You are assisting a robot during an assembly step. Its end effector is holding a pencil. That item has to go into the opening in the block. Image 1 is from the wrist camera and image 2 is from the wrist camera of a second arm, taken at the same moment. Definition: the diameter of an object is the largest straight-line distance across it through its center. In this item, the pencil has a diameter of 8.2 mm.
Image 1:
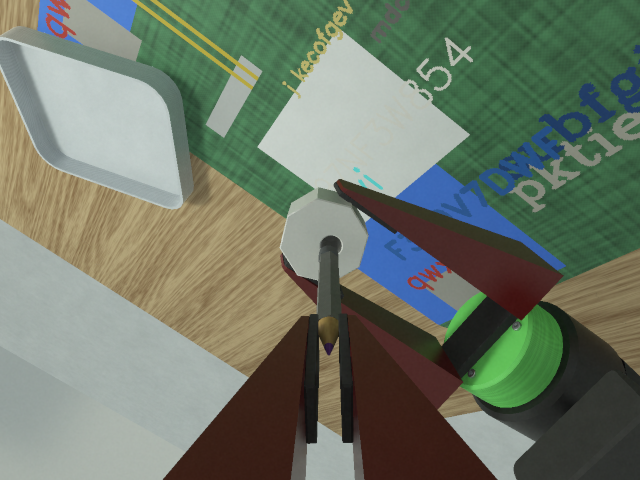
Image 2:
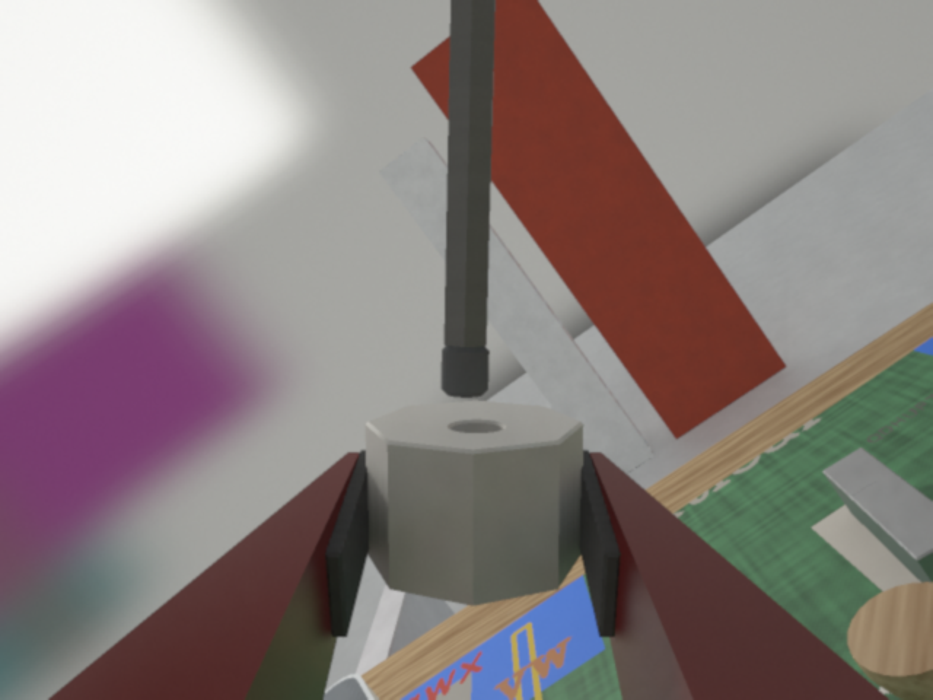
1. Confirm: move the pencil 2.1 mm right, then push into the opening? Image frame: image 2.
Yes. It's already straight, so go ahead.
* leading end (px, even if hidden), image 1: (328, 254)
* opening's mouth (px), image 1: (331, 246)
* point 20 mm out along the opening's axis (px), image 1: (331, 261)
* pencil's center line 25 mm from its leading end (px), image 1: (328, 273)
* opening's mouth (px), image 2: (476, 426)
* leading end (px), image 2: (464, 394)
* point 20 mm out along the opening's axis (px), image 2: (476, 310)
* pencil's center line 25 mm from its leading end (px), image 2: (467, 248)
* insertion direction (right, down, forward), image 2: [0.00, 0.99, 0.12]
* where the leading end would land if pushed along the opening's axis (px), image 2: (464, 426)
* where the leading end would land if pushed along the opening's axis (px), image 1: (328, 250)
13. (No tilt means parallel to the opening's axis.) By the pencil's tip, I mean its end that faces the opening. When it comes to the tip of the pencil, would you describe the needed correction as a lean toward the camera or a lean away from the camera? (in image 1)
Toward
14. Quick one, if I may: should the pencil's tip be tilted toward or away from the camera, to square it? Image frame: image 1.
Toward
